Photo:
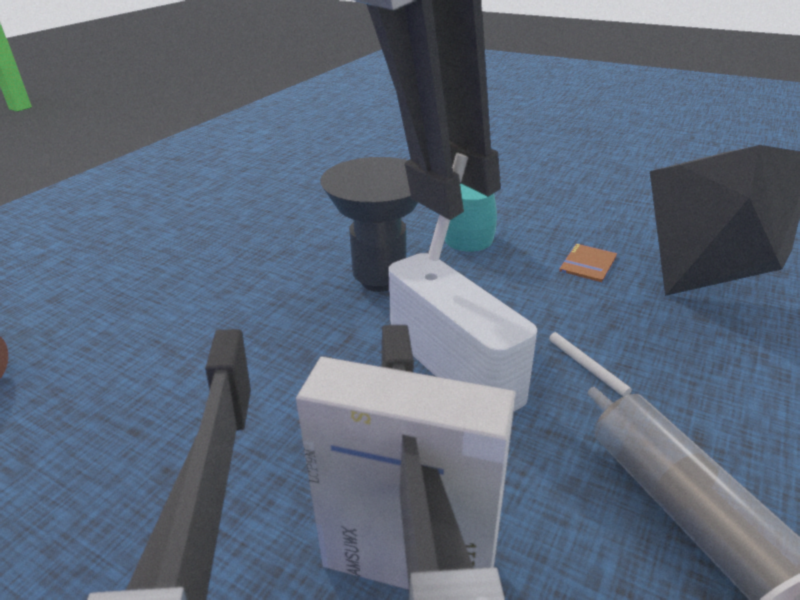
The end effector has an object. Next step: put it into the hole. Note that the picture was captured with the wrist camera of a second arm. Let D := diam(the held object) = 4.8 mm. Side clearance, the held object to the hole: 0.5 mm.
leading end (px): (432, 258)
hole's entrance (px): (430, 276)
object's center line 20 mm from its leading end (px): (445, 215)
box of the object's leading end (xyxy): [427, 256, 438, 261]
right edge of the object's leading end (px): (438, 260)
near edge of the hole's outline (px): (430, 280)
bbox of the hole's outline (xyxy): [424, 273, 437, 280]
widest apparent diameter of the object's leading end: 11 px
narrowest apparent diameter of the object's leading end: 3 px
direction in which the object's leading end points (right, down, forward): [-0.24, 0.89, 0.39]
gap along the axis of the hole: 11.3 mm
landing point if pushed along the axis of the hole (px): (432, 280)

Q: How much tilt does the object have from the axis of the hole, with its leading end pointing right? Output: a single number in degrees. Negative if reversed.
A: -14

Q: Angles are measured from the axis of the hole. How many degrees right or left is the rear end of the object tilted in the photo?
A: 14° right.

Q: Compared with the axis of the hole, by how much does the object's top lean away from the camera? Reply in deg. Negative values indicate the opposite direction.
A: 12

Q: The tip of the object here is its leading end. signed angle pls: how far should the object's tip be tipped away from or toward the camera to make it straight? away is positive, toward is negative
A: +12°

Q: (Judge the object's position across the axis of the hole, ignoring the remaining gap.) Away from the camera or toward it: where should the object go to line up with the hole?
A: Away from it

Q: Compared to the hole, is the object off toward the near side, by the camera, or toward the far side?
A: Toward the near side, 3.5 mm.
